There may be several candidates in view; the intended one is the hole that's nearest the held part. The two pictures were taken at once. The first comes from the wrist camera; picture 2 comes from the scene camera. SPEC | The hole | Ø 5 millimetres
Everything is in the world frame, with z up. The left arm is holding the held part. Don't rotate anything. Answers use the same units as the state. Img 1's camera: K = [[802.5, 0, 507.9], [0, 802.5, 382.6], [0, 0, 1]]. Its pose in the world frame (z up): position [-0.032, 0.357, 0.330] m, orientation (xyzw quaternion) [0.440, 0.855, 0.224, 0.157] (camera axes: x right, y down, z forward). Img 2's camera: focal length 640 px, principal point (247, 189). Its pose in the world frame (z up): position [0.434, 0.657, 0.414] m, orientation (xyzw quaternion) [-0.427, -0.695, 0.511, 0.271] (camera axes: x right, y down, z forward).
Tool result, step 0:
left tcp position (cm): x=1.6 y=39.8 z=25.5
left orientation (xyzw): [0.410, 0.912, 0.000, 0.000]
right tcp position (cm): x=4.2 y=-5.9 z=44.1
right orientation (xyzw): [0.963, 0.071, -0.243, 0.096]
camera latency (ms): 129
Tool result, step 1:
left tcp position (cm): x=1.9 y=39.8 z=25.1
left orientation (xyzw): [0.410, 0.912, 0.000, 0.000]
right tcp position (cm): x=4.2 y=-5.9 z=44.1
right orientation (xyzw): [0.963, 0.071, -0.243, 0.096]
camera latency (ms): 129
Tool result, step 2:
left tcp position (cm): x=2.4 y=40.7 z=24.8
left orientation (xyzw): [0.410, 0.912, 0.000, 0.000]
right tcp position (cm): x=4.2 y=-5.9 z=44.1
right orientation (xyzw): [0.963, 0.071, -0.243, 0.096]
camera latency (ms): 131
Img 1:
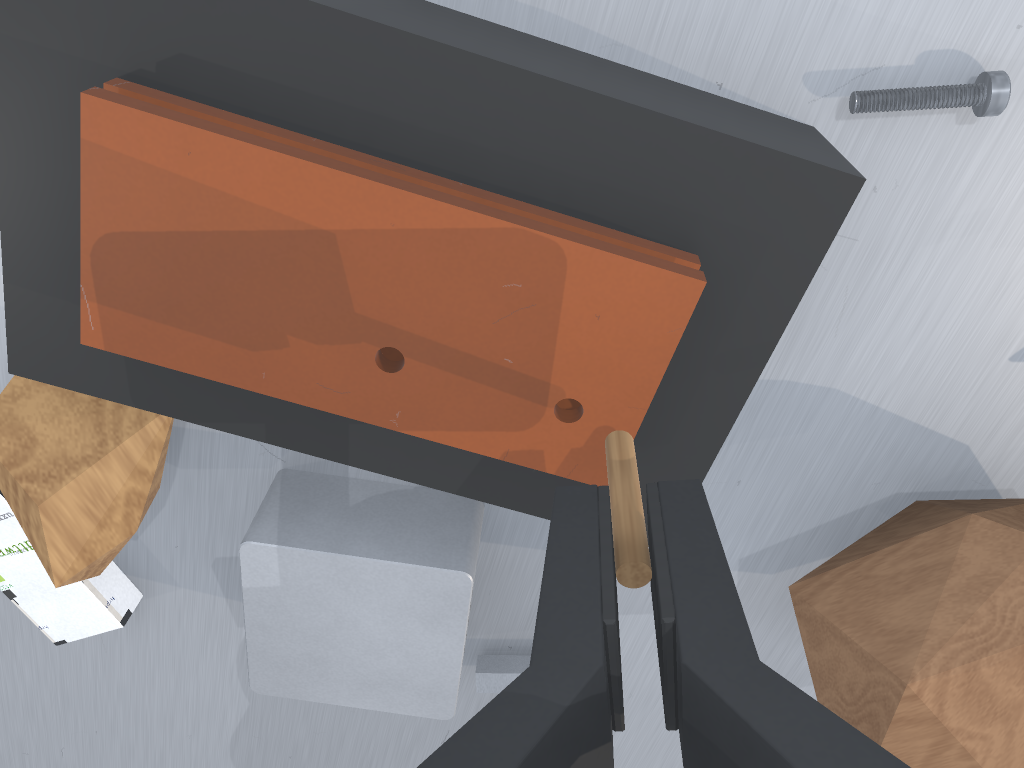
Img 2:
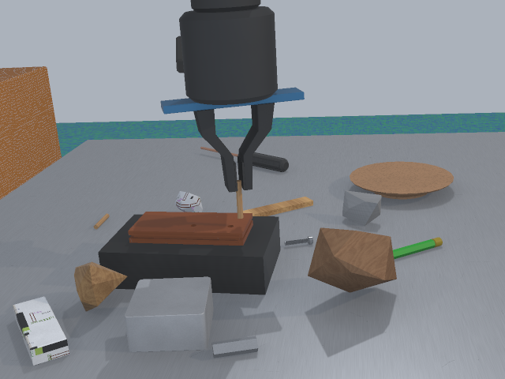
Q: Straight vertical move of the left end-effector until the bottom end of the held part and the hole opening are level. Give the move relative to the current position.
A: x=0.0 y=0.0 z=-0.7
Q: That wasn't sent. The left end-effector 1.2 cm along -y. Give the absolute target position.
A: x=2.4 y=39.5 z=24.8
